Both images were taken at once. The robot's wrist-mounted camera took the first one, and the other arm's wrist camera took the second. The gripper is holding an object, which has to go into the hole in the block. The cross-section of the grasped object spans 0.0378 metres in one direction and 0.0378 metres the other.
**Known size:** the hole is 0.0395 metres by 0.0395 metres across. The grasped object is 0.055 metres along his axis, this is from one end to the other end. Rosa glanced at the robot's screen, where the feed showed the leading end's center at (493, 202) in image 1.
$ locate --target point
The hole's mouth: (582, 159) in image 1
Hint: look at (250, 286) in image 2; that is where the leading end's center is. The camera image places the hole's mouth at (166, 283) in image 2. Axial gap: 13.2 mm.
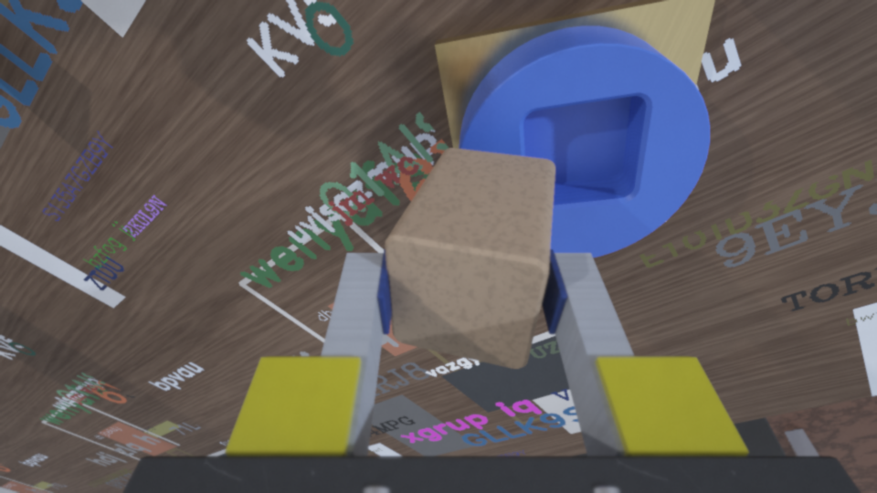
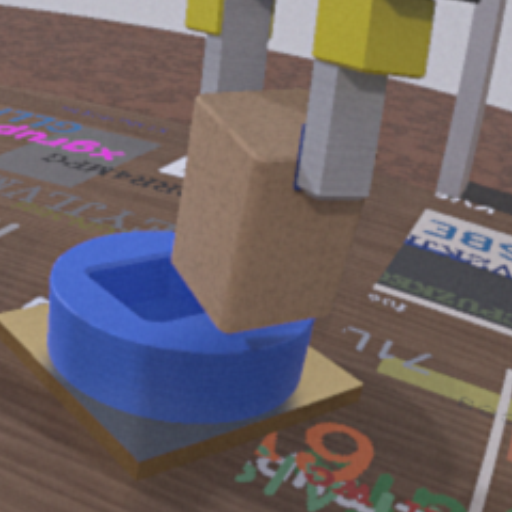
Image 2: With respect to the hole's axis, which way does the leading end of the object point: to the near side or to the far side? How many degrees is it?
11 degrees to the far side
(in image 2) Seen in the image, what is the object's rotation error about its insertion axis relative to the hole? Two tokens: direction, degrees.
clockwise 11
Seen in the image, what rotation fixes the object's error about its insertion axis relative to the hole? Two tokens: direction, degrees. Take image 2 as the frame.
anticlockwise 11
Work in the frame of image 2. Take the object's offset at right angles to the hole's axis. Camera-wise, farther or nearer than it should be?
Nearer
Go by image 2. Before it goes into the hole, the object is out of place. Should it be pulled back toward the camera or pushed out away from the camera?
Pushed out
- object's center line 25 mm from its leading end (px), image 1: (480, 241)
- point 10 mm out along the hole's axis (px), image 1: (587, 173)
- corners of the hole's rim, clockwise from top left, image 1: (523, 114), (649, 95), (634, 198), (528, 210)
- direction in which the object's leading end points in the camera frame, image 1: [0.26, -0.57, 0.78]
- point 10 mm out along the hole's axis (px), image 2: (170, 255)
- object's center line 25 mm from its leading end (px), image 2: (266, 215)
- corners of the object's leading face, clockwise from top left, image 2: (171, 259), (272, 245), (330, 314), (223, 335)
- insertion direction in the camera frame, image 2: [-0.07, 0.85, 0.52]
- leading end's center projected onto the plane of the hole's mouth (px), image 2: (243, 325)
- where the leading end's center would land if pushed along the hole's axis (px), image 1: (492, 182)
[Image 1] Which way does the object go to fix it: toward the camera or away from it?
Toward the camera, 0.7 mm.
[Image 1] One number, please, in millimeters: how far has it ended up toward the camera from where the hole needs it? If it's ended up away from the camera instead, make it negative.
-0.7 mm
